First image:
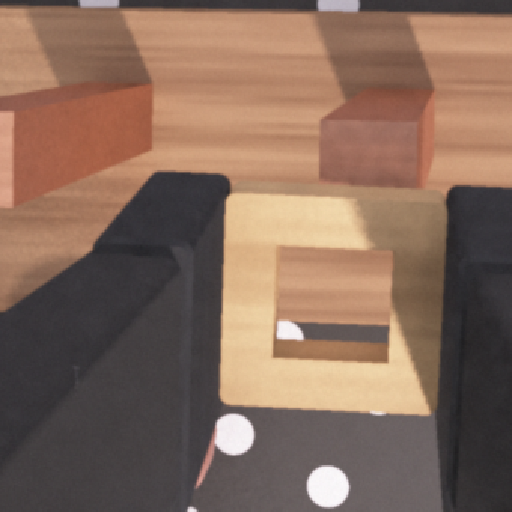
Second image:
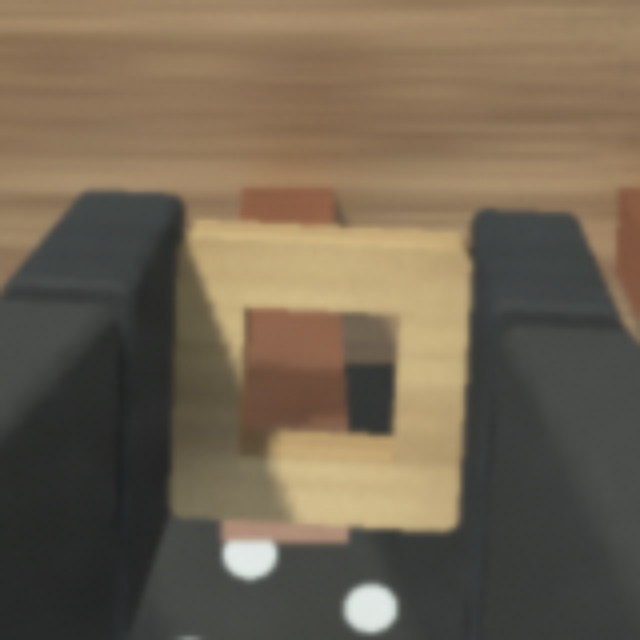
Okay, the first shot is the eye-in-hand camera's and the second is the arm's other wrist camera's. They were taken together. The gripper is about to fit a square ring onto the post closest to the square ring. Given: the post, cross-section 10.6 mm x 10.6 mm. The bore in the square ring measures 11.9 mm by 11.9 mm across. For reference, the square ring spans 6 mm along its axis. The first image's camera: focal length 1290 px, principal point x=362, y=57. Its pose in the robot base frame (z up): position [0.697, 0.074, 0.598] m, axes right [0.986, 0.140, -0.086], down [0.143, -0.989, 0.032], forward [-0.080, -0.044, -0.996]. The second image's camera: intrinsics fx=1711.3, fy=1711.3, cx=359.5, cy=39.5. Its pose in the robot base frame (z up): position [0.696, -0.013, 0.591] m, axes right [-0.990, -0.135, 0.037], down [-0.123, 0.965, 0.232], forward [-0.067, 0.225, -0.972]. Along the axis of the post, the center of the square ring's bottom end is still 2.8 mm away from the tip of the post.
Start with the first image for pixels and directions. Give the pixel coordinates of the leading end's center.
x=335, y=287
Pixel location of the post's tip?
x=367, y=169
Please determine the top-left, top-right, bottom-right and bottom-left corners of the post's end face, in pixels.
x=319, y=119, x=417, y=122, x=415, y=219, x=318, y=217
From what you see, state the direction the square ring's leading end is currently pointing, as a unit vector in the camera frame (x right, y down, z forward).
[0.02, -0.13, 0.99]
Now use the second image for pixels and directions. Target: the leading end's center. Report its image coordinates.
x=322, y=361
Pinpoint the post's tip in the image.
x=284, y=484
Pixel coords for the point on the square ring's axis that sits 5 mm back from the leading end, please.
x=319, y=381
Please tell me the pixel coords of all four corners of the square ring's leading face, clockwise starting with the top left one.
x=187, y=218, x=469, y=232, x=454, y=501, x=179, y=487
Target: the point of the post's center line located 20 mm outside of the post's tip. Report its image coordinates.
x=282, y=618
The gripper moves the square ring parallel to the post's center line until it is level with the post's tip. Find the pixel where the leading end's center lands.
x=321, y=347
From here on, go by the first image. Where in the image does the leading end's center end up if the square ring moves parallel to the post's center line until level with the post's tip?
x=337, y=281
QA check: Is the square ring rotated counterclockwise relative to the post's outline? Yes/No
No
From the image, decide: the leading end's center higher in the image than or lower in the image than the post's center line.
lower
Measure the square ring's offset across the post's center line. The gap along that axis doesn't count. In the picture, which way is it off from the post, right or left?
left
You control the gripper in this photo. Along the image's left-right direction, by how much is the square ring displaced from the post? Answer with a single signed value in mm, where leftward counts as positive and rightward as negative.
+3 mm
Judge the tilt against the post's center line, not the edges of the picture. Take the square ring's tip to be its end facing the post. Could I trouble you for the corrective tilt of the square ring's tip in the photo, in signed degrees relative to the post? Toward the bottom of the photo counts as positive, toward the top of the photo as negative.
+5.8°
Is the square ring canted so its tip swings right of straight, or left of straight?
Left
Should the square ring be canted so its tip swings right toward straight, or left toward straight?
Right
